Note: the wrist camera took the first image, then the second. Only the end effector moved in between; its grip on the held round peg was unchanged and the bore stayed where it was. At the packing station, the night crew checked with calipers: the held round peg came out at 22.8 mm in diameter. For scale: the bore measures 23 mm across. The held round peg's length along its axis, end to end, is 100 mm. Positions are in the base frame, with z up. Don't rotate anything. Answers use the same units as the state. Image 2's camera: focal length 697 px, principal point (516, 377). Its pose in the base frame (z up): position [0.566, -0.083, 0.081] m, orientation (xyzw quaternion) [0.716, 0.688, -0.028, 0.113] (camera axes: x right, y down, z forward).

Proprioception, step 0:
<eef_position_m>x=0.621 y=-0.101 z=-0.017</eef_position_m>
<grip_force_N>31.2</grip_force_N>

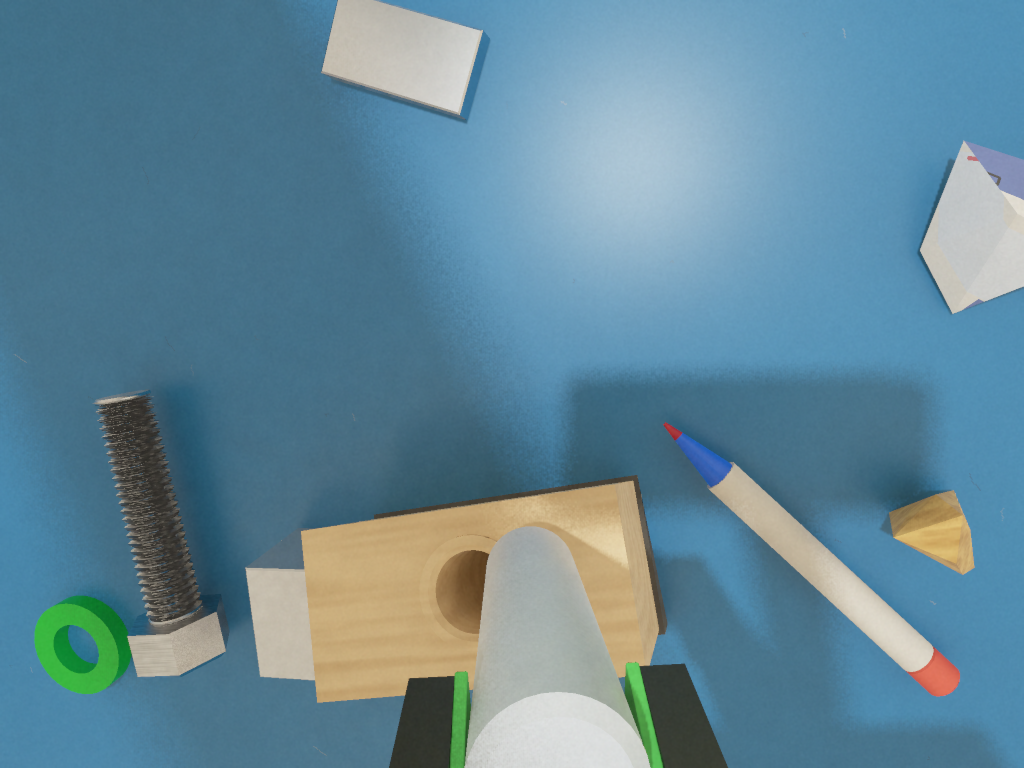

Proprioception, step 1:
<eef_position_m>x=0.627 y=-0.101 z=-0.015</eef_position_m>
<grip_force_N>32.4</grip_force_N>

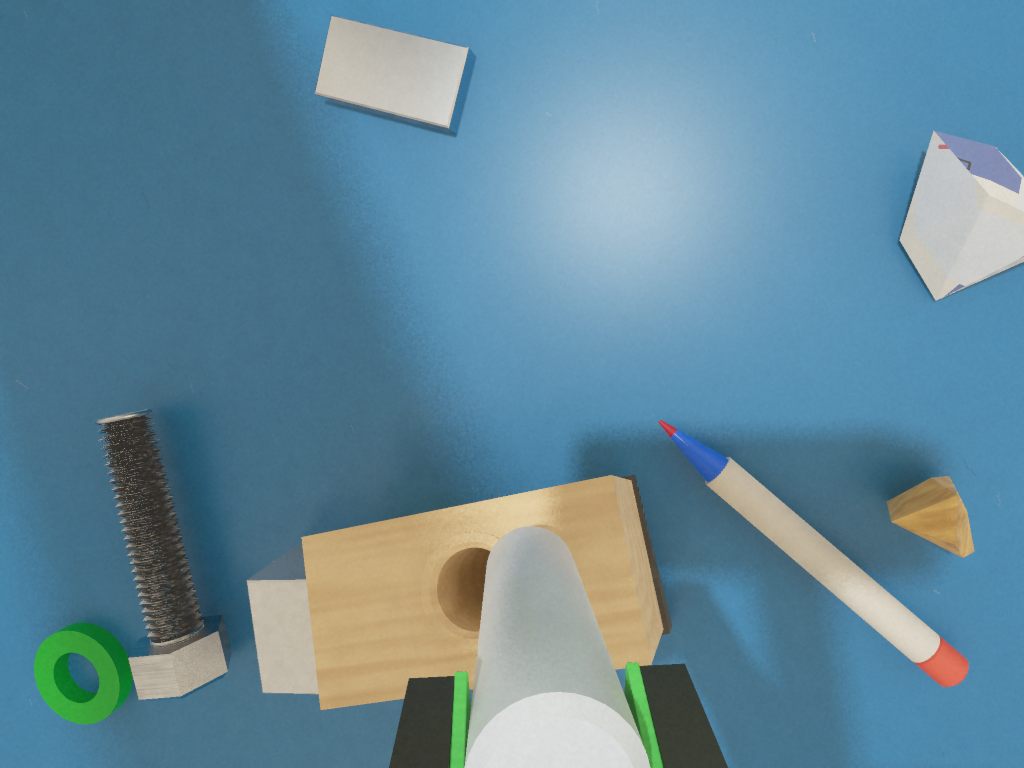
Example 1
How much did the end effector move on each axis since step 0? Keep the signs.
x=0.006 y=0.000 z=0.002
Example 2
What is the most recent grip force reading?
32.4 N
